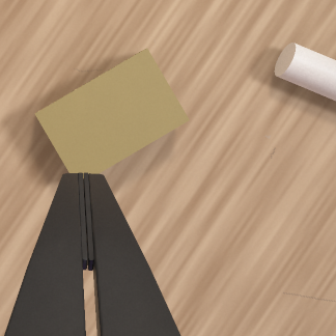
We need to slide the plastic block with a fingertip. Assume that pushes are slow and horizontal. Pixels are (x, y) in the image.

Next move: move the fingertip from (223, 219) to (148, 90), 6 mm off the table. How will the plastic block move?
It slides, and turns counterclockwise by about 30° (seen from above).

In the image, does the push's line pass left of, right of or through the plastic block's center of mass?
Right of it

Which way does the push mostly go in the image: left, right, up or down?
up
